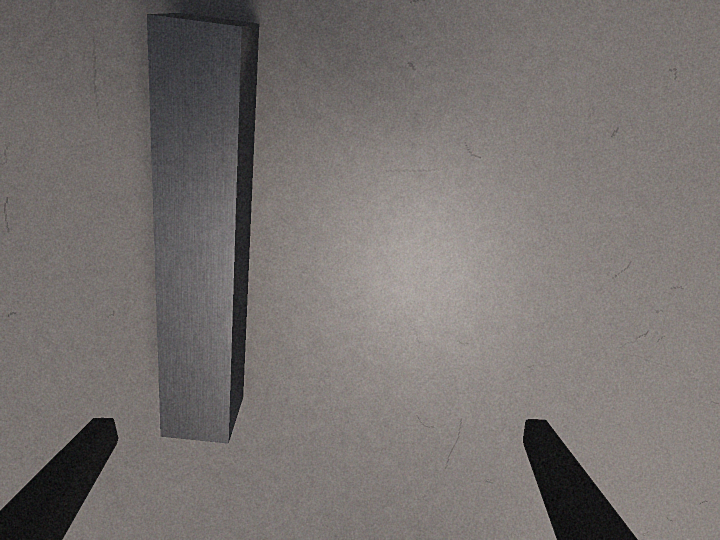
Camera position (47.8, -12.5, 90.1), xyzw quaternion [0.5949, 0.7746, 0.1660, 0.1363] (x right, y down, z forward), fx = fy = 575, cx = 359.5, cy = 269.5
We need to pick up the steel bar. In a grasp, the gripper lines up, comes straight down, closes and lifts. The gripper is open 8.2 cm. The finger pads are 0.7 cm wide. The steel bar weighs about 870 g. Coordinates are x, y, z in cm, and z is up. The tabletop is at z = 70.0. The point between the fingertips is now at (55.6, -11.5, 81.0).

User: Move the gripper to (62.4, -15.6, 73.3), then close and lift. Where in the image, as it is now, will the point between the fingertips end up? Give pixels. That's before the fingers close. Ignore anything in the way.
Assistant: (181, 405)

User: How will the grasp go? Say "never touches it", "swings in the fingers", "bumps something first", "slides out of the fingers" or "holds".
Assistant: never touches it
